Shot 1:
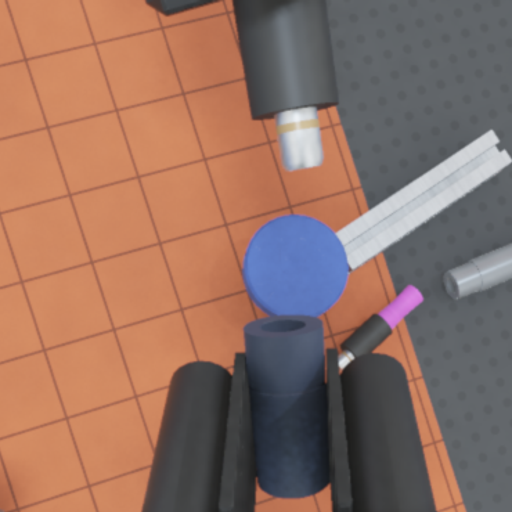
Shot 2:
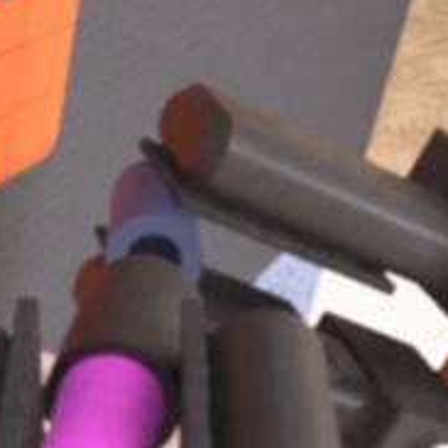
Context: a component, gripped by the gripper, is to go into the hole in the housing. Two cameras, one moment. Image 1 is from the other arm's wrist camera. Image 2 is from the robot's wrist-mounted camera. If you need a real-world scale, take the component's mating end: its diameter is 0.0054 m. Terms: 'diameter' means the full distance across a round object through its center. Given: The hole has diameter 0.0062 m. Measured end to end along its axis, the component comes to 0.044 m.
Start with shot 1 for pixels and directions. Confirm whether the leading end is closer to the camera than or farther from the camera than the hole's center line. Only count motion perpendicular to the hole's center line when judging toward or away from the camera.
farther
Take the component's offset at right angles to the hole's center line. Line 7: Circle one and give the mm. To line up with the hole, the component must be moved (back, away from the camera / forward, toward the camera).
Forward, toward the camera, 2.1 mm
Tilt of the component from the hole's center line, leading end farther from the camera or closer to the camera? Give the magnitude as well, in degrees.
closer, 6°
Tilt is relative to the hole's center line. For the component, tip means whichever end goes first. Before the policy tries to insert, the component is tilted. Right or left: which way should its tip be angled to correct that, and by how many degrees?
Left, 5 degrees
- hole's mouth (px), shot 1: (283, 325)
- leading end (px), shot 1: (303, 168)
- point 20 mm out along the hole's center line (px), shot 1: (271, 169)
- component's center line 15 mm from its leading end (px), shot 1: (284, 38)
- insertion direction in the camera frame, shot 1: [0.07, 0.92, 0.39]
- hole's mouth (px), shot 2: (153, 261)
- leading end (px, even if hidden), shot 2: (152, 283)
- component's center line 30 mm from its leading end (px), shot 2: (101, 433)
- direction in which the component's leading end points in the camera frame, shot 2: [0.19, -0.46, 0.87]
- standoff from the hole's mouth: 19.7 mm
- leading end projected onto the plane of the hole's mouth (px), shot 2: (152, 221)
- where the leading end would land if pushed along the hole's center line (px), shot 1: (312, 319)
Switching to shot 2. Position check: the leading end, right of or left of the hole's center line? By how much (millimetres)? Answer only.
left, 0.1 mm
